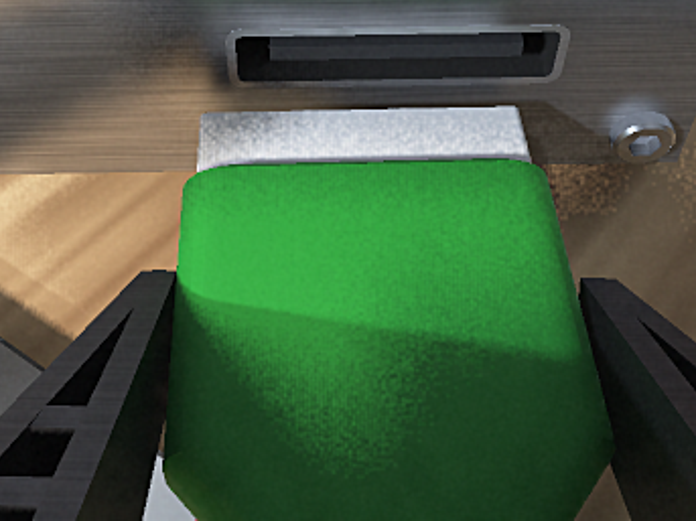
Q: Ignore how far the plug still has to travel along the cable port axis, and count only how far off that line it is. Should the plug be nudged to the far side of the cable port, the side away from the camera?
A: No

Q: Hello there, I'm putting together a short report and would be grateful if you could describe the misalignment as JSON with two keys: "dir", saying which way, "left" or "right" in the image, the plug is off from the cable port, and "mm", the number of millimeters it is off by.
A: {"dir": "left", "mm": 4.5}
